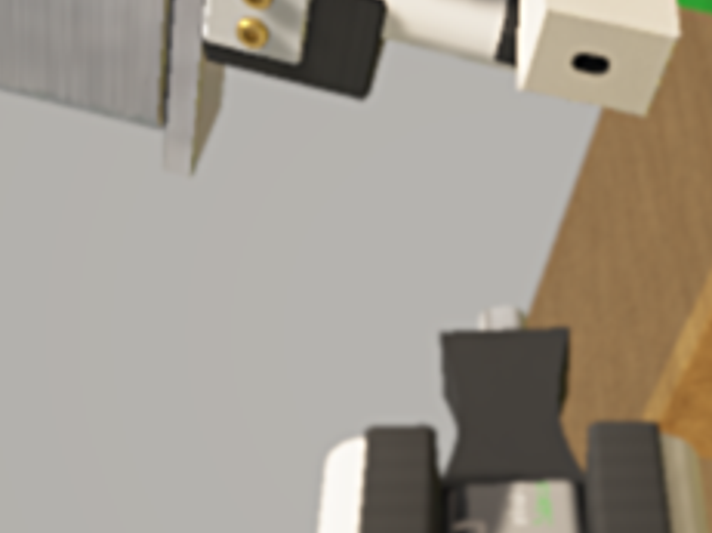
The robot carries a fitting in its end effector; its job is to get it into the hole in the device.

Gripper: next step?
Swing the fitting's rear end 3 deg left and 14 deg away from the camera, pivoting on its tip. Turn it 15 deg clockwise, as seen from its rear end. Shift the fitting 12.4 mm right and 1.1 mm away from the camera. Then slide it straight in.
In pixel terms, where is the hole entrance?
(590, 64)
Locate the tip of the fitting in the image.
(502, 318)
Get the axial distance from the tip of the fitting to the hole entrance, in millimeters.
55.3 mm
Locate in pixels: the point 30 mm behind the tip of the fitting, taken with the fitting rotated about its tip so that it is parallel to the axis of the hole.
(496, 514)
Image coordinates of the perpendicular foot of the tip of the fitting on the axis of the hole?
(600, 323)
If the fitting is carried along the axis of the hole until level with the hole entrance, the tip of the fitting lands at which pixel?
(511, 59)
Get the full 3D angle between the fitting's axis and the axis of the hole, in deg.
14 deg
